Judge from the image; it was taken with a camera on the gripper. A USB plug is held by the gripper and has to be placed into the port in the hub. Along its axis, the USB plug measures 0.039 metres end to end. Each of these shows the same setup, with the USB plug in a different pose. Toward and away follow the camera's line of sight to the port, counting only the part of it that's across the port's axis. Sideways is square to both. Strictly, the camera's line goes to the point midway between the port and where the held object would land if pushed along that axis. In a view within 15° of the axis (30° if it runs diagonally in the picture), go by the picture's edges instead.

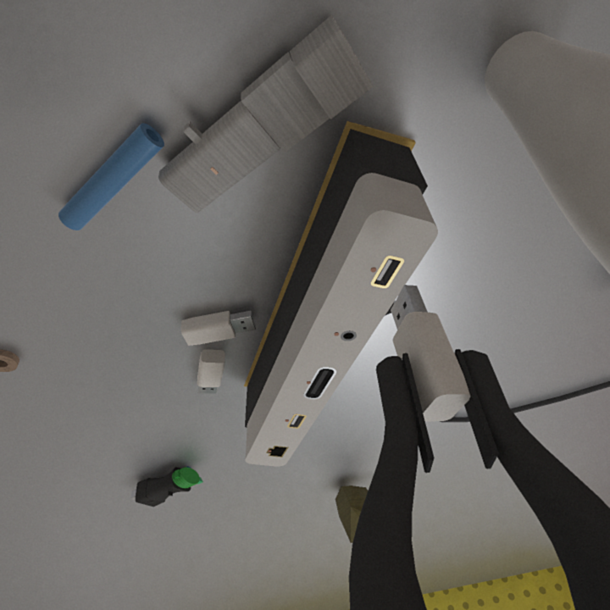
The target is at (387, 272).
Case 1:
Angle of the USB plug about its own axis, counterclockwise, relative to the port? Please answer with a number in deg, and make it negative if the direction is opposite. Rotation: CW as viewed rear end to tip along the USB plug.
6.4
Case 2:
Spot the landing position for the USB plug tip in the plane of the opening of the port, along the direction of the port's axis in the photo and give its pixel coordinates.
(393, 263)

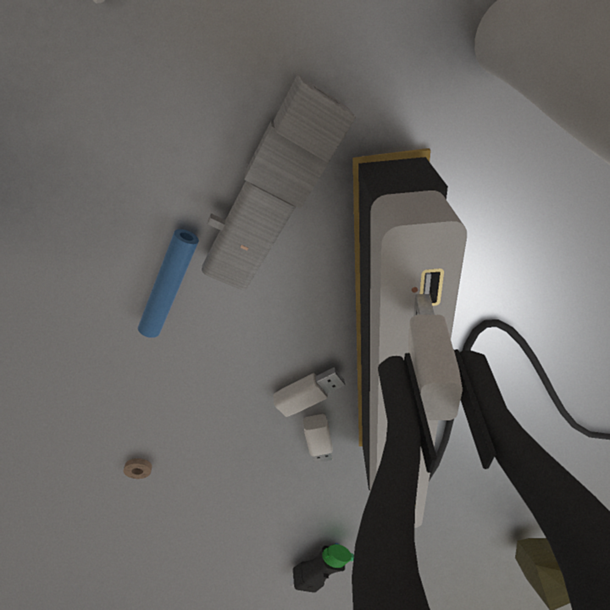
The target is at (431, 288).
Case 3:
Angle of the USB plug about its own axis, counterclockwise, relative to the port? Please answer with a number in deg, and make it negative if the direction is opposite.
0.0
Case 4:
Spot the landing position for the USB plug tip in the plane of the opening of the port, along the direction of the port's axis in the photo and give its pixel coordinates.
(418, 302)

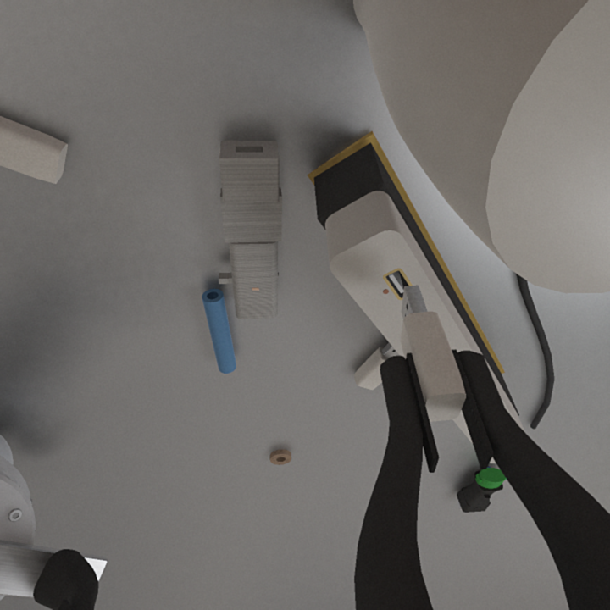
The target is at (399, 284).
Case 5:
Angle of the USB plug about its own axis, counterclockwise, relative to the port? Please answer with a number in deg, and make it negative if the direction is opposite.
-28.5
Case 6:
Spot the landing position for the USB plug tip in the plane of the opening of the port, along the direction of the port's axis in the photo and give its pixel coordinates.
(403, 278)

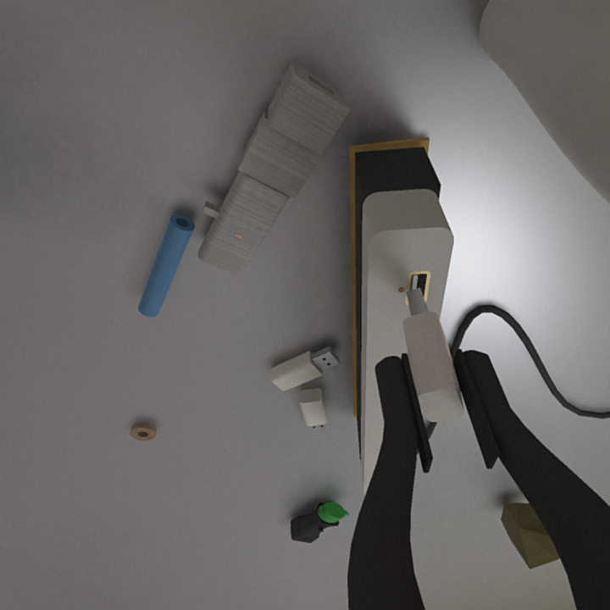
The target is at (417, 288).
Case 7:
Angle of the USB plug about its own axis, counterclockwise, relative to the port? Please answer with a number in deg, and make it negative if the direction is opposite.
20.8
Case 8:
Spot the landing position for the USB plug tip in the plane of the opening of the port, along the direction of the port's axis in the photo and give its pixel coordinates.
(415, 291)

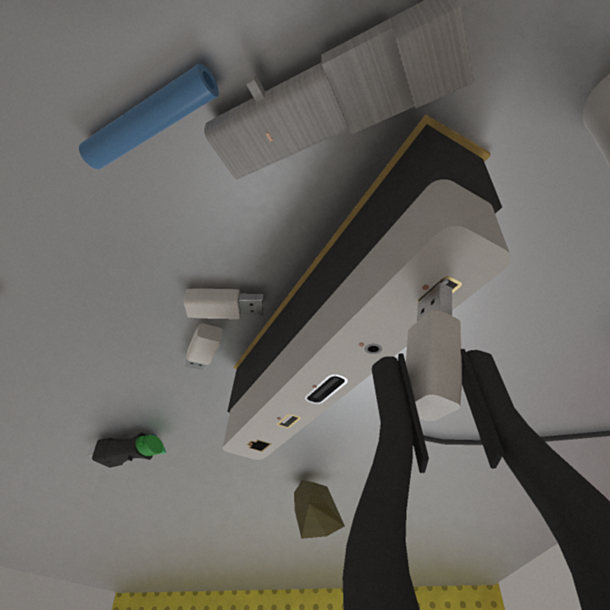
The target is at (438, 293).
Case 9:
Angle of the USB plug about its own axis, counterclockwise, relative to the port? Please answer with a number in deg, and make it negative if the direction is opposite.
5.8
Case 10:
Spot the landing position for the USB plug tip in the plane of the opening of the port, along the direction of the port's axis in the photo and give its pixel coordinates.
(434, 292)

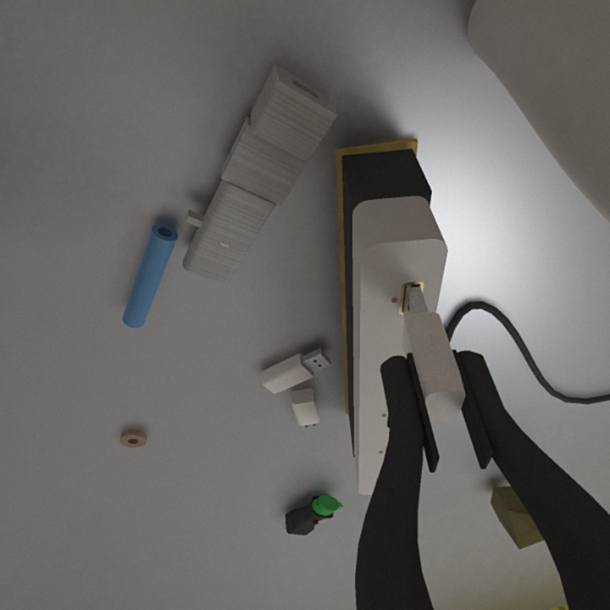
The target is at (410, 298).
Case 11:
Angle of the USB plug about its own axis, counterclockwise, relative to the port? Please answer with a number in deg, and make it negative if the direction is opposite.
0.0
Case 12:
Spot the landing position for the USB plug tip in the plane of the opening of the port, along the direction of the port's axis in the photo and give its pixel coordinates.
(410, 298)

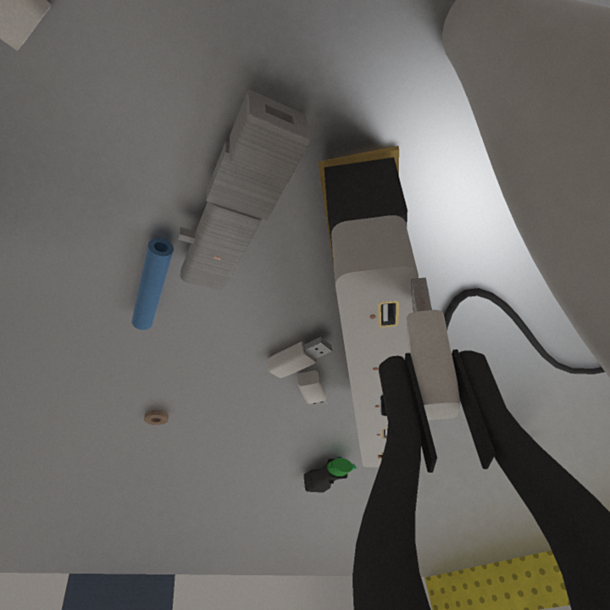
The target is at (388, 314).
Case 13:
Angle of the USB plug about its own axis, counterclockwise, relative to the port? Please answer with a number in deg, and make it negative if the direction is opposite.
3.9
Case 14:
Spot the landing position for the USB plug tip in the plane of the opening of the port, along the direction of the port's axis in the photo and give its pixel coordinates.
(417, 285)

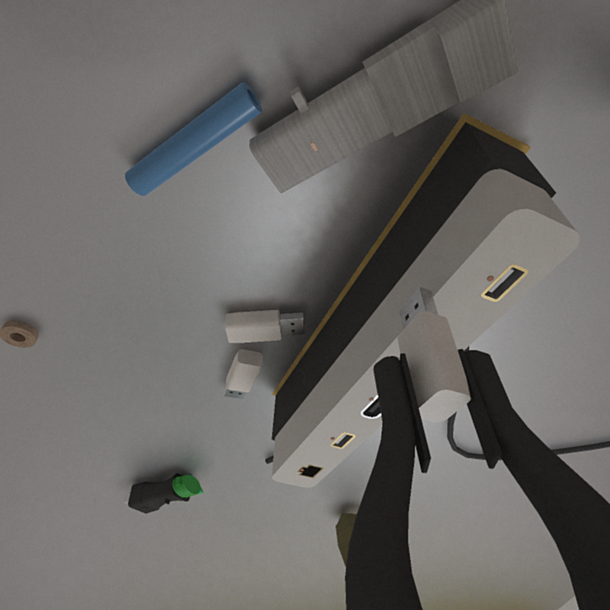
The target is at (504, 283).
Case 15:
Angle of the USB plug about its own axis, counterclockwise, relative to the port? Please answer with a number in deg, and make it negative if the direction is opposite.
1.3
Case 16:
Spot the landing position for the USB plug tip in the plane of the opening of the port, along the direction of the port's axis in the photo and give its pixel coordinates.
(414, 300)
